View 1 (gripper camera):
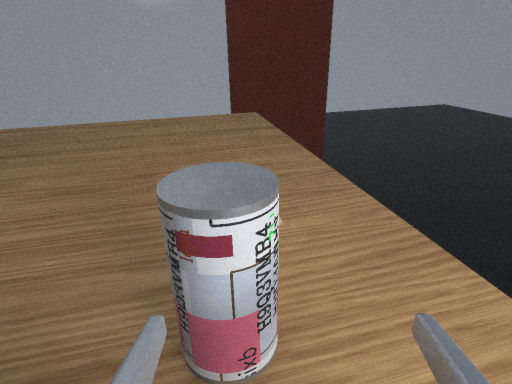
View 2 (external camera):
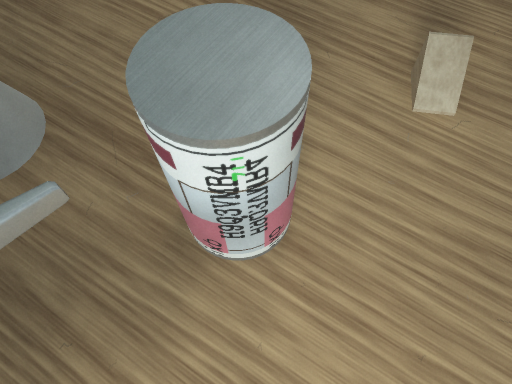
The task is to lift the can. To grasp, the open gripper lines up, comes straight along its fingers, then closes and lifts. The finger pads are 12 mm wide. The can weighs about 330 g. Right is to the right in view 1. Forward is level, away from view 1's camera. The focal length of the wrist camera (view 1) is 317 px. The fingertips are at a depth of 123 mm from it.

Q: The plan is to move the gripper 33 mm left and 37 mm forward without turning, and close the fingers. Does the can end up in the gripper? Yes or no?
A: No

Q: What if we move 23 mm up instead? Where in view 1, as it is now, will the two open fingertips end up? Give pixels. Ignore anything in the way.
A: (156, 276) and (425, 273)

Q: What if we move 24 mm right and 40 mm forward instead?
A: (232, 260) and (424, 258)
